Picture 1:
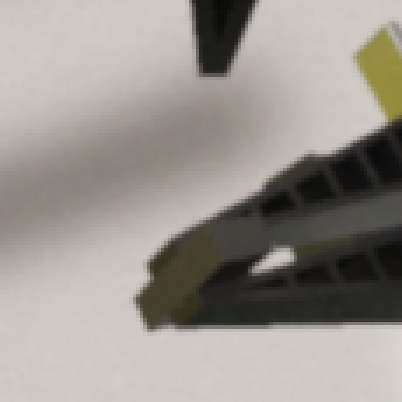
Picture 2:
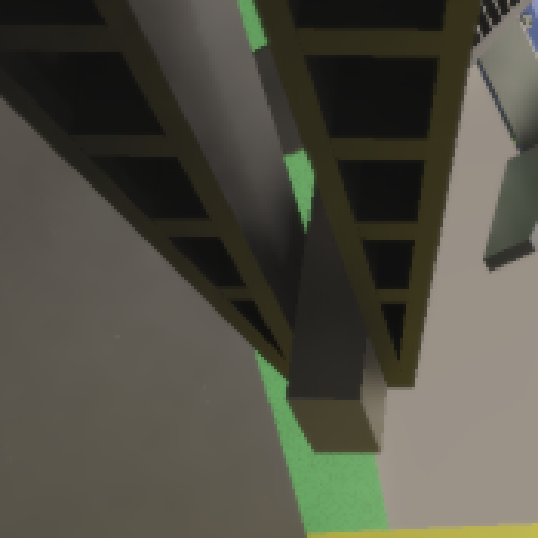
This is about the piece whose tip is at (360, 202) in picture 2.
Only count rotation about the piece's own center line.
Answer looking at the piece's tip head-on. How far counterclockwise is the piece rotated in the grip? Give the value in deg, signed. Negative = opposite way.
-1
